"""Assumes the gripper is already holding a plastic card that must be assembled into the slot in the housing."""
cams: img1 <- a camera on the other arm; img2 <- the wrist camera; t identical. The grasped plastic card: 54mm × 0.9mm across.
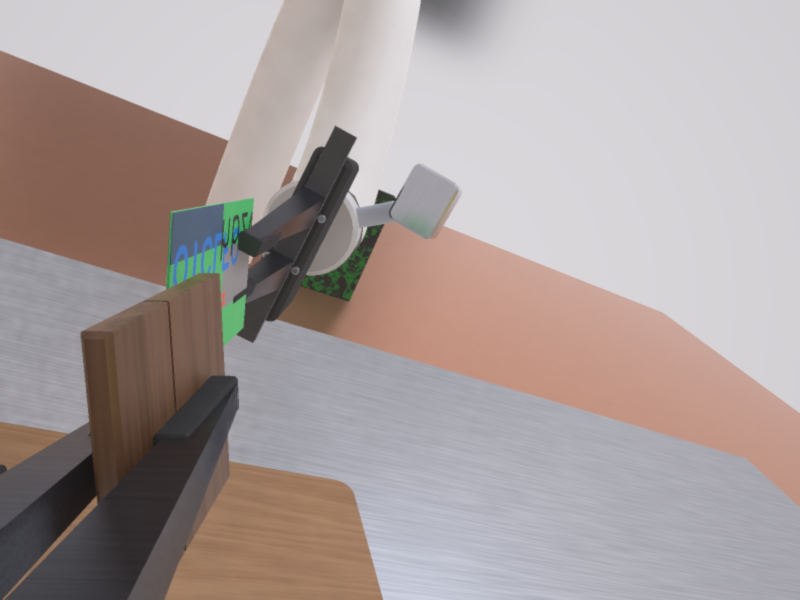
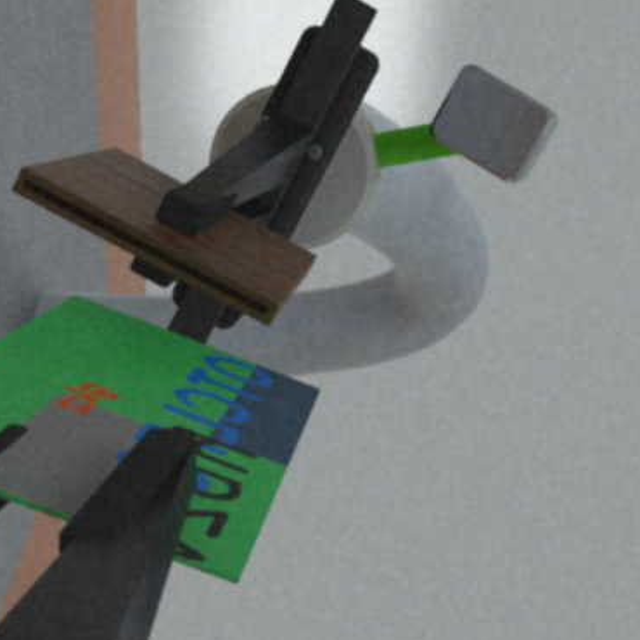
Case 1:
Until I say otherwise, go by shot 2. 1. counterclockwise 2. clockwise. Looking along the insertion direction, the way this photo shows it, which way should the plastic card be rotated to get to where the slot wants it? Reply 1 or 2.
2
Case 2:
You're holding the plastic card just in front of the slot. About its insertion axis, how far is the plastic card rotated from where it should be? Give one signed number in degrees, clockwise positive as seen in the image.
-7.0°
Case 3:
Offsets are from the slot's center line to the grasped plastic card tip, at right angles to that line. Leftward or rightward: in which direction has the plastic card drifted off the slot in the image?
Rightward
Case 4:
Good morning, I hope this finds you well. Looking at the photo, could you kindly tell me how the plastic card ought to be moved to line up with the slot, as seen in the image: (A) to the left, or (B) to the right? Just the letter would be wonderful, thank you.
A
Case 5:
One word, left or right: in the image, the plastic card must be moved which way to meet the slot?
left
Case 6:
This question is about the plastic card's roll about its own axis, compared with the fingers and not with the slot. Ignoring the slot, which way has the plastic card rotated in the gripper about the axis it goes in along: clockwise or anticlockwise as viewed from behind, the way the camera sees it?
clockwise
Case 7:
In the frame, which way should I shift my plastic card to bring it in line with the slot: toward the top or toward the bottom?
top
